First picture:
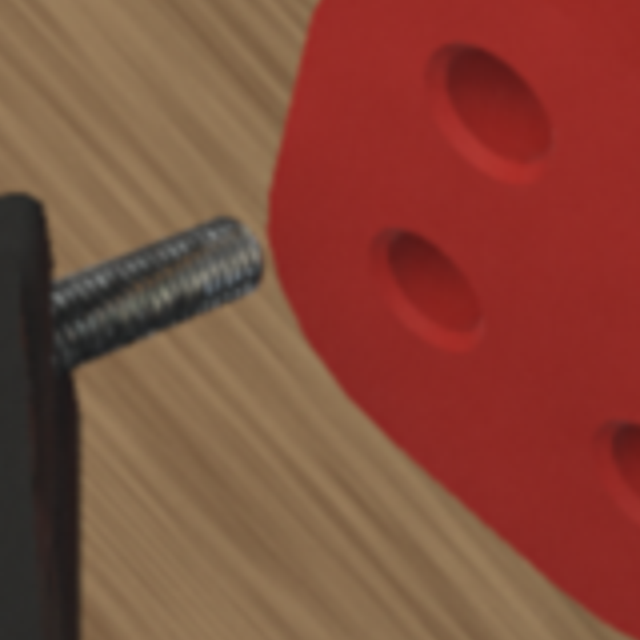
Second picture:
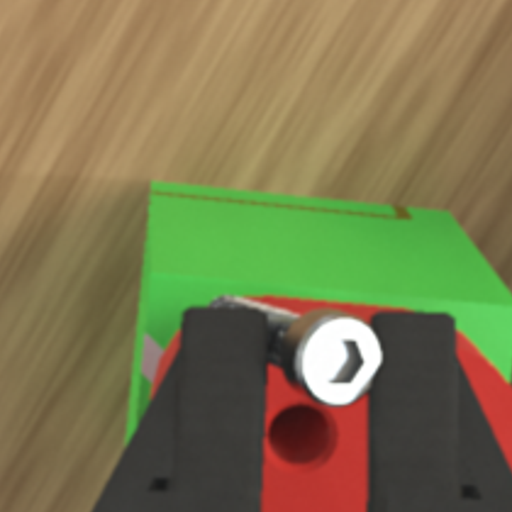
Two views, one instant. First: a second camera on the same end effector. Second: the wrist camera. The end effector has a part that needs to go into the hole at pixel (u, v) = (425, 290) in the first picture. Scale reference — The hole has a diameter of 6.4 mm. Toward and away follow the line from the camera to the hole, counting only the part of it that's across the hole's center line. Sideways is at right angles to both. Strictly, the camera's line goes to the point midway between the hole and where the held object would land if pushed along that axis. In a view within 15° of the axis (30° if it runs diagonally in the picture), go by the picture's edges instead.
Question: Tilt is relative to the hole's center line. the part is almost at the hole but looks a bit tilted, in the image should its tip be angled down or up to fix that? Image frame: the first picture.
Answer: its tip should be angled up.

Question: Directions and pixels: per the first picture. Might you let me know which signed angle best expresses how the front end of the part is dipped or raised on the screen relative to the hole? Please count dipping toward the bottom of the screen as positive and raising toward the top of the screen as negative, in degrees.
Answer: +11°

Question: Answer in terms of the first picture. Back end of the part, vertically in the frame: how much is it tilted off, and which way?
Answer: 11°, up

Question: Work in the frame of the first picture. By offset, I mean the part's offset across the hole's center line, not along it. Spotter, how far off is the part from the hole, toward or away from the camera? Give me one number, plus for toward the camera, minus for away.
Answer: -12.1 mm

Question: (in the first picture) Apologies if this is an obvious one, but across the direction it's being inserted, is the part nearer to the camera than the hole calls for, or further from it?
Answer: further

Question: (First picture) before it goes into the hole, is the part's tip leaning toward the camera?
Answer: no

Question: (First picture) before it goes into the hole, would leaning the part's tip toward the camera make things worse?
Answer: no

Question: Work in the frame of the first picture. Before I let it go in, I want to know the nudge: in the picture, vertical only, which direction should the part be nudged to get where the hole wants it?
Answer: Down

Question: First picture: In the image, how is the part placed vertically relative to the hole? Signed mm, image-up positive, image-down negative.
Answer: +8.0 mm

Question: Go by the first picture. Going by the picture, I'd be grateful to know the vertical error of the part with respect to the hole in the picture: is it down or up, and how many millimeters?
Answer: Up, 8.0 mm
